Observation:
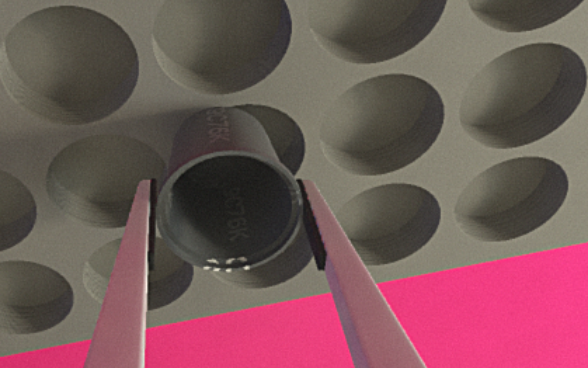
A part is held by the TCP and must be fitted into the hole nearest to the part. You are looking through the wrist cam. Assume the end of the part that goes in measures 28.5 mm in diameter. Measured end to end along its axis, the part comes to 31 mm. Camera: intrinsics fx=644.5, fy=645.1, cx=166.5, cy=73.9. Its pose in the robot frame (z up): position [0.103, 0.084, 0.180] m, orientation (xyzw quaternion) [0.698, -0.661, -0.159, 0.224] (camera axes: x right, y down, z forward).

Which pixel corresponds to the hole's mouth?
(243, 155)

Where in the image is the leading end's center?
(220, 149)

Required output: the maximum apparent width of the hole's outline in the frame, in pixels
125 px

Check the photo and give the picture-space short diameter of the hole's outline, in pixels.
96 px

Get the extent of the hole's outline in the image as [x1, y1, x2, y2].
[181, 104, 305, 202]

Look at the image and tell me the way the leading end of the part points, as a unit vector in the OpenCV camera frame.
[0.00, -0.42, 0.91]

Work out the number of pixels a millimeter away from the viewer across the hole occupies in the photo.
2.5

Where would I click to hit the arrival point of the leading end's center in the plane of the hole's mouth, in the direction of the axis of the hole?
(218, 141)

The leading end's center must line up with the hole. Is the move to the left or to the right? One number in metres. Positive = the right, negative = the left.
0.0063

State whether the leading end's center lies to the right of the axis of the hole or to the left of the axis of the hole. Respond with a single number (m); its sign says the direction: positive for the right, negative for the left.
-0.0063

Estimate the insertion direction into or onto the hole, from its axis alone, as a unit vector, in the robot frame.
[0.00, 0.00, -1.00]

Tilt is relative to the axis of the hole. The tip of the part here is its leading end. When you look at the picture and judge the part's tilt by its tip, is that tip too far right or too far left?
The tip is too far right.

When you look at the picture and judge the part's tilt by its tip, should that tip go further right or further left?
The tip should go further left.

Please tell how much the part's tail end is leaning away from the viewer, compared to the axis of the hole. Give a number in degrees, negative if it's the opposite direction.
-8

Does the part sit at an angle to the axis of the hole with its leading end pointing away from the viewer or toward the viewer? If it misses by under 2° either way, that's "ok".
Away

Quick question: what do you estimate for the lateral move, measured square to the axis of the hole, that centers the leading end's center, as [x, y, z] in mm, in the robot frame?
[-5.3, -8.4, 0.0]

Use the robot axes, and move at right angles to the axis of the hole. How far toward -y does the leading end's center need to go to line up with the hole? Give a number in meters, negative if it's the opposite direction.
0.0084

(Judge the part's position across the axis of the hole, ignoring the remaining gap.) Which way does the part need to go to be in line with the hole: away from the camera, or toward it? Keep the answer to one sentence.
It needs to go away from the camera.

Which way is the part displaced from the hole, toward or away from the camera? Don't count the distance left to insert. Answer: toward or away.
toward

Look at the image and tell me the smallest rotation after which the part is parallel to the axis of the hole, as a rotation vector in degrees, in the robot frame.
[5, -7, 0]
